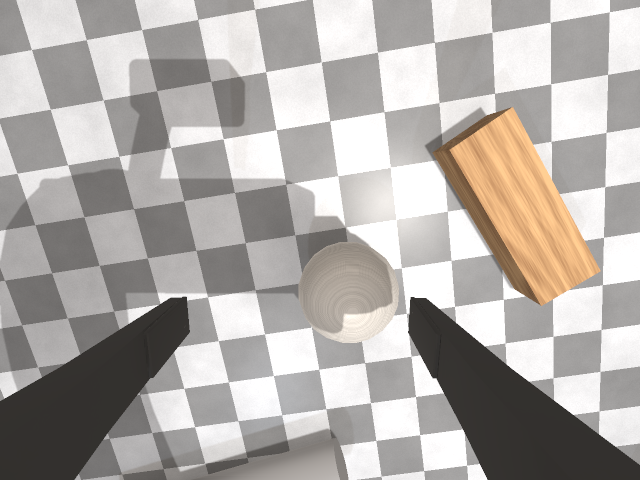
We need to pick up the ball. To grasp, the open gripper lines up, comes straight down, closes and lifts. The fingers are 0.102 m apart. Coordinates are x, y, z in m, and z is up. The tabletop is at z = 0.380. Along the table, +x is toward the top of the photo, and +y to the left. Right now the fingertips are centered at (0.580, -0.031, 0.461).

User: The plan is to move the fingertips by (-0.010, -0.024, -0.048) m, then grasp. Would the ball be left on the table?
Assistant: No

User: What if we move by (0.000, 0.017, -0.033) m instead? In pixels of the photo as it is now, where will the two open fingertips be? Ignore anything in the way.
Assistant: (181, 288) and (362, 289)

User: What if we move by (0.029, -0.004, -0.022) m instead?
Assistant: (209, 243) and (409, 243)

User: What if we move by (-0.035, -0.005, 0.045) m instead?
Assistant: (162, 462) and (452, 462)

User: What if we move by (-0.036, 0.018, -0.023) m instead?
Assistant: (178, 355) and (362, 356)
